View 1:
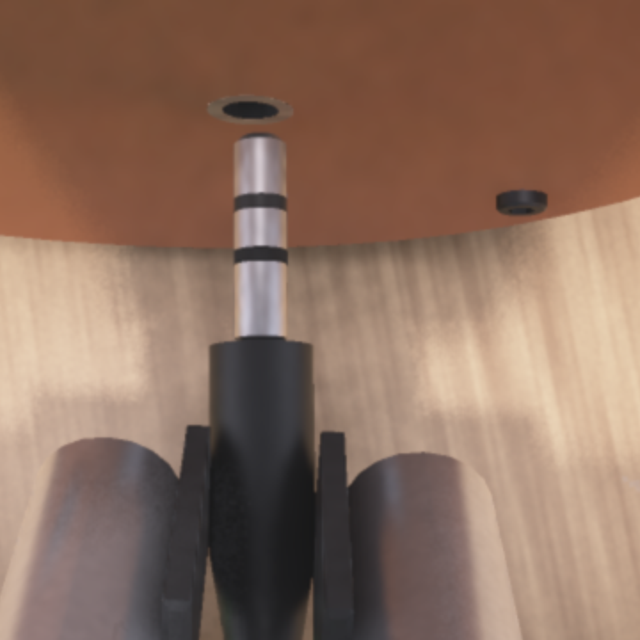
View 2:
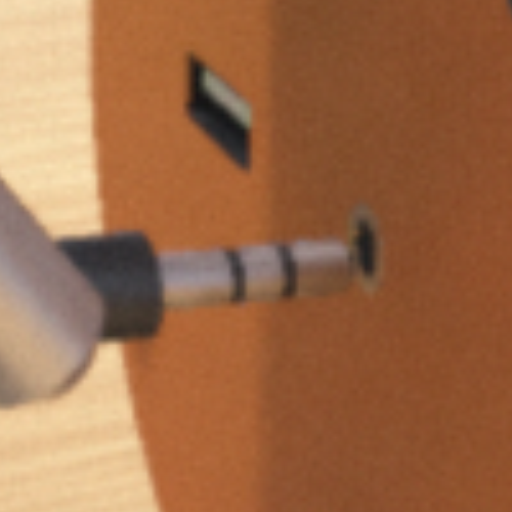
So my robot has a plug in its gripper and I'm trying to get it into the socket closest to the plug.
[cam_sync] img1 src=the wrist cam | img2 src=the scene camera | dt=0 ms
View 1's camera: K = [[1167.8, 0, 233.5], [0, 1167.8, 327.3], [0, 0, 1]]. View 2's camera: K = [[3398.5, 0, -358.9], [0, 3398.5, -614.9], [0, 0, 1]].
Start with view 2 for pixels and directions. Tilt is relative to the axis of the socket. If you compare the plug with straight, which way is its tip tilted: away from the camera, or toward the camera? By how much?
Away from the camera, 1.9 degrees
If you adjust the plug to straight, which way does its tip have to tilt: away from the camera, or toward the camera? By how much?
Toward the camera, 1.9 degrees
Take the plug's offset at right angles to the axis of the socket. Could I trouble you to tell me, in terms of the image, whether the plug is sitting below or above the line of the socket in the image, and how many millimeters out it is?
Below, 1 mm
